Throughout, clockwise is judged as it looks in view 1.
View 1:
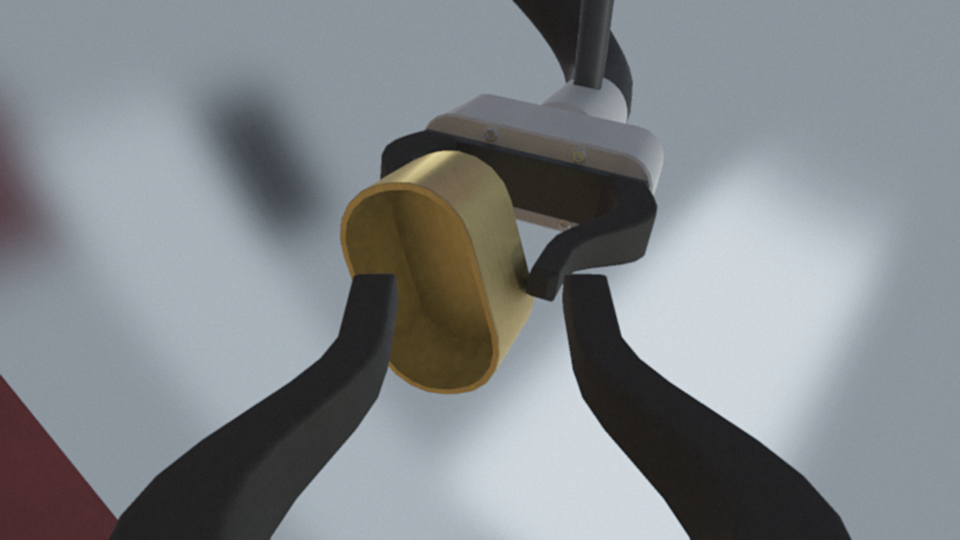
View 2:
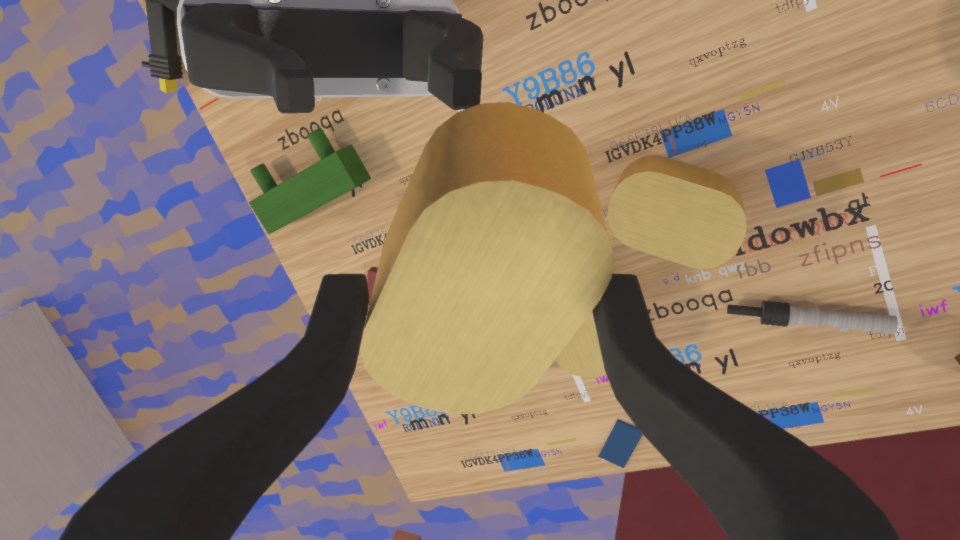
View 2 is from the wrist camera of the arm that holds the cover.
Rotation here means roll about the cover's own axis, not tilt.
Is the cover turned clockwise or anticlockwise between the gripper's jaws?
anticlockwise
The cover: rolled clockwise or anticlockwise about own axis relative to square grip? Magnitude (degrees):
24 degrees anticlockwise
